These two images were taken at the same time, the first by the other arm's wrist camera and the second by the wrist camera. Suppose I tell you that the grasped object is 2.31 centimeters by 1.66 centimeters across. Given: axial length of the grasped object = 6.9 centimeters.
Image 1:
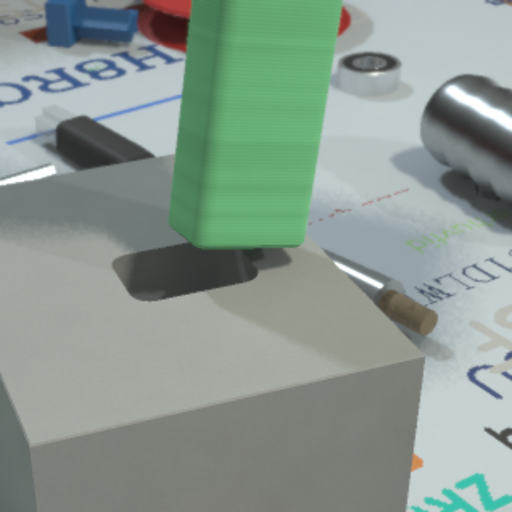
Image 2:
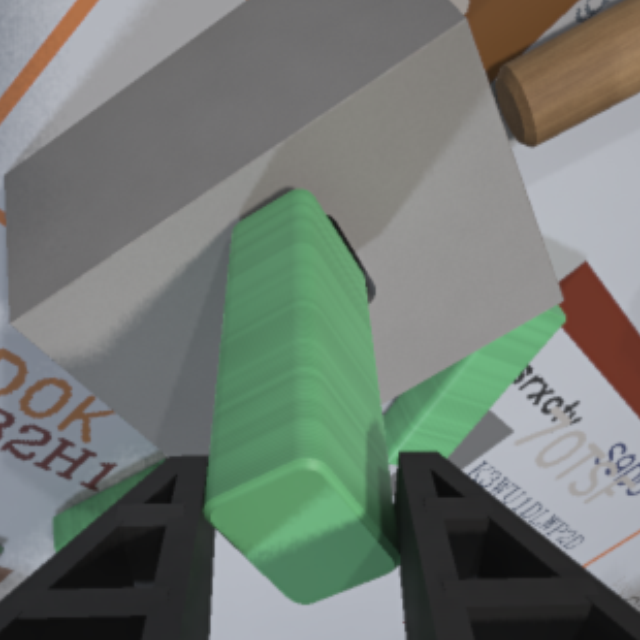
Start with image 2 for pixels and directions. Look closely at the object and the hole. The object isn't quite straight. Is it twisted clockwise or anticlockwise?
anticlockwise

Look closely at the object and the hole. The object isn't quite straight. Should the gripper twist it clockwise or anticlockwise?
clockwise

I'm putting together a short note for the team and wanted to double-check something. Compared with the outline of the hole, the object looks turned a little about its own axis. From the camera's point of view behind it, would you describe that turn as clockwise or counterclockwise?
Counterclockwise

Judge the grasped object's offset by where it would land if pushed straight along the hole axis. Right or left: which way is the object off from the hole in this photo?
It's off to the left.

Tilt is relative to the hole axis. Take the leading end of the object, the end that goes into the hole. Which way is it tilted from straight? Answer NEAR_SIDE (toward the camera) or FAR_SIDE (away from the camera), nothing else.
FAR_SIDE

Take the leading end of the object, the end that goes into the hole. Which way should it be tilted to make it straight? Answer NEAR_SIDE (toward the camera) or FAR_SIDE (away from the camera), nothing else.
NEAR_SIDE

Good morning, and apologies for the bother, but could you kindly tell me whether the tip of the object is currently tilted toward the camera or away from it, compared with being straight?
Away

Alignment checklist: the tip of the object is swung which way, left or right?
right

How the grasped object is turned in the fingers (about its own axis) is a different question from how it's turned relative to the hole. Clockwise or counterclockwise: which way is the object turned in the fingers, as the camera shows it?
counterclockwise

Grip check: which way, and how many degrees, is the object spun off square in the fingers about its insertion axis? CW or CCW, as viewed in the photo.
CCW 31°

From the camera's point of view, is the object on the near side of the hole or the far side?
The near side.
